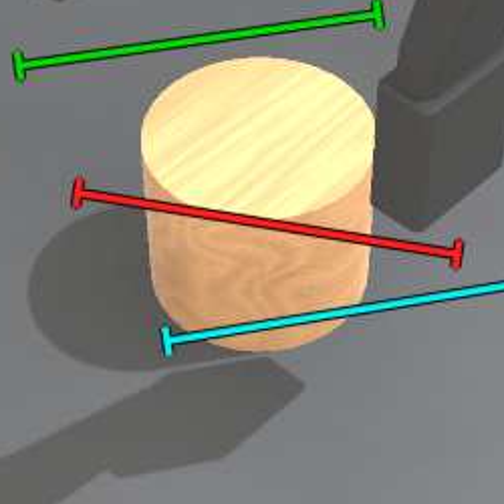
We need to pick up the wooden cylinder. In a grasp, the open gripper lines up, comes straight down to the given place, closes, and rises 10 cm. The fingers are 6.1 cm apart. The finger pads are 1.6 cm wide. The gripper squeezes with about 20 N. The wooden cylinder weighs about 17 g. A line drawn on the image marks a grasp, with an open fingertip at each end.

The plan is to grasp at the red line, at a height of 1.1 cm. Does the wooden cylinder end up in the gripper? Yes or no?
Yes
